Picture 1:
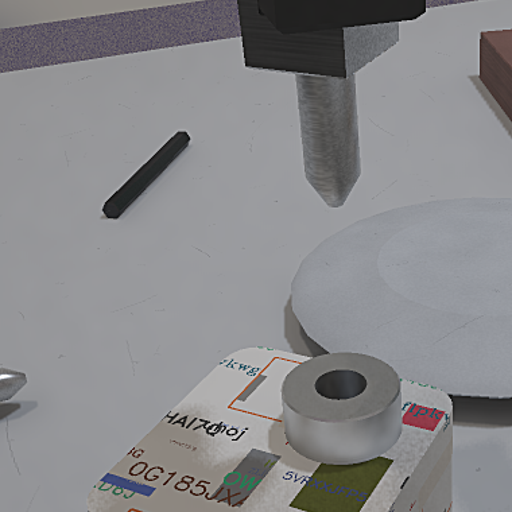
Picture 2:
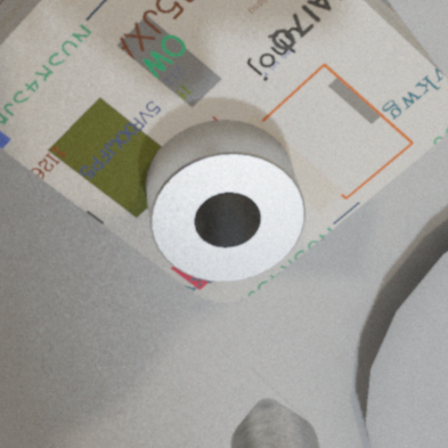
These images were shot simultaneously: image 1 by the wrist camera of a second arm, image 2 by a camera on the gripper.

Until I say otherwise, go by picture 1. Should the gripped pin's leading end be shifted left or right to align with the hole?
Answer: Left
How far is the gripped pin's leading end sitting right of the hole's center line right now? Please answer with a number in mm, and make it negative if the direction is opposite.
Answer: +1.1
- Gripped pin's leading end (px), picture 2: (267, 407)
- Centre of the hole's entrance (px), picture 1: (340, 384)
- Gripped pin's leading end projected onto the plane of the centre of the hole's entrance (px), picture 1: (346, 383)
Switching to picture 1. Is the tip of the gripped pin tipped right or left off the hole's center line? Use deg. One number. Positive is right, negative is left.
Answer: +1
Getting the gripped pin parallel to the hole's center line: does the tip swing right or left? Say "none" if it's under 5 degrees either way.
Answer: none
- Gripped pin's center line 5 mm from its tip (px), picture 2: (273, 437)
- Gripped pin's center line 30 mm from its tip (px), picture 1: (322, 36)
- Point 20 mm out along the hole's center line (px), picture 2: (245, 301)
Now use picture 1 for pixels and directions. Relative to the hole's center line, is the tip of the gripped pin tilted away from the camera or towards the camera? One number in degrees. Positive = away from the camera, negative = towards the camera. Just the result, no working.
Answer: +2
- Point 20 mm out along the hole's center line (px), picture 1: (335, 296)
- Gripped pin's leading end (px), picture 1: (335, 203)
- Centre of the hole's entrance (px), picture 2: (227, 220)
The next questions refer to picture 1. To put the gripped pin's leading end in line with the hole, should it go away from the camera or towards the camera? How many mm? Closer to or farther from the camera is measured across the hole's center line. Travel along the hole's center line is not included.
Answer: Towards, 0.3 mm
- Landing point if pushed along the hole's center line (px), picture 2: (227, 226)
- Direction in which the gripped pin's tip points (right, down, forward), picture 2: [0.06, -0.45, 0.89]
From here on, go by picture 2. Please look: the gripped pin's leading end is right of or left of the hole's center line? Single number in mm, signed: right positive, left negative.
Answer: -0.3
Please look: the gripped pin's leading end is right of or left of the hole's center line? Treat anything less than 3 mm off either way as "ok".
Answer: ok
